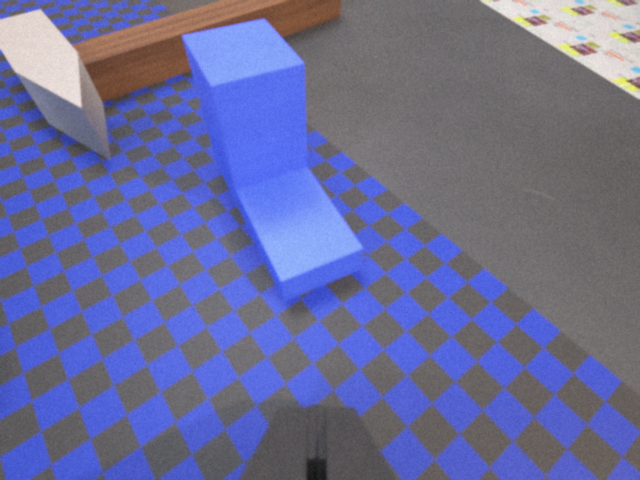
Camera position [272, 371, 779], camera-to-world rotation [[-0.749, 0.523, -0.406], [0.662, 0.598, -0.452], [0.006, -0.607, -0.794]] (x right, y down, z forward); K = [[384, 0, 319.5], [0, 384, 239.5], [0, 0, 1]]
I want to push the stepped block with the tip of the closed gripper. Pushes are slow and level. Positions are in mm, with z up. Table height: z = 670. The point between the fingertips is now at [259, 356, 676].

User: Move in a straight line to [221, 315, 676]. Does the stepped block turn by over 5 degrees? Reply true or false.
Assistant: true

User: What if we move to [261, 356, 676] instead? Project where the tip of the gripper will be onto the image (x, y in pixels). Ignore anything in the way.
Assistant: [308, 438]
